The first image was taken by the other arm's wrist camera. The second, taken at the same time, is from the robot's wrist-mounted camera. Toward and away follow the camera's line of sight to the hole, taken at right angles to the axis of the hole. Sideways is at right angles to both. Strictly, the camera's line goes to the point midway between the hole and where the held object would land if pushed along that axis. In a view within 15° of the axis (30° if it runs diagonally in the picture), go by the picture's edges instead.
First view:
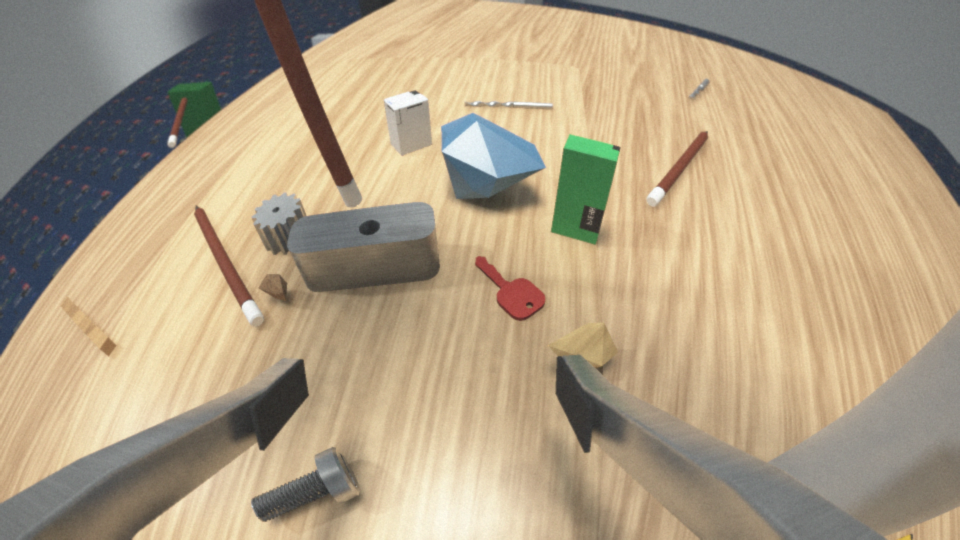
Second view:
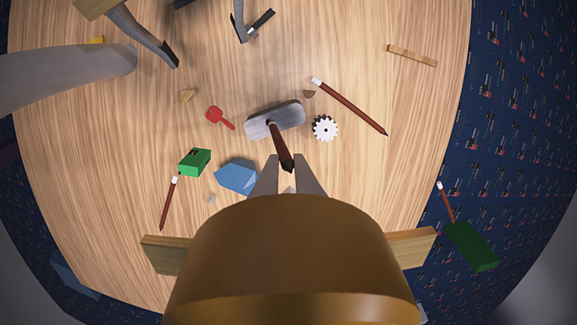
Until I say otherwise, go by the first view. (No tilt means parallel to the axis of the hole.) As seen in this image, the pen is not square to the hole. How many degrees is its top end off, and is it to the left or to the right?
8.1 degrees, to the left

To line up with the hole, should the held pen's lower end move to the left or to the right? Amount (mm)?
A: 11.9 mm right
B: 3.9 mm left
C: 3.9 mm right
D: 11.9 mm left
C

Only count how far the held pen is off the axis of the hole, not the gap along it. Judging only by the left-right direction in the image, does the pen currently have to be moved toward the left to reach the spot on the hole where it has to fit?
No
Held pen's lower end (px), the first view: (354, 202)
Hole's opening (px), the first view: (369, 227)
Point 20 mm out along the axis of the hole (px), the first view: (361, 198)
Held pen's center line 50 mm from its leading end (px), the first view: (316, 117)
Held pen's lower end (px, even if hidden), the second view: (271, 124)
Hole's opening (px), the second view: (269, 122)
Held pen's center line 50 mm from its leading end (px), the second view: (275, 134)
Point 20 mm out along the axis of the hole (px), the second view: (268, 126)
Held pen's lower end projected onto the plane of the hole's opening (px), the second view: (272, 121)
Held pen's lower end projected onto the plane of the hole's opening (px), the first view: (362, 228)

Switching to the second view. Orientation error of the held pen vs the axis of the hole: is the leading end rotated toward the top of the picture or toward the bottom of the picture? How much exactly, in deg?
Down, 3.7 degrees

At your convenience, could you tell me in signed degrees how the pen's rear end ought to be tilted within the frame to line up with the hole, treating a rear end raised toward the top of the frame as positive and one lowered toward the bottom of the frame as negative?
-3.7°

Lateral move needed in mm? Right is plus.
-3.6 mm

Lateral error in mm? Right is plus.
3.6 mm
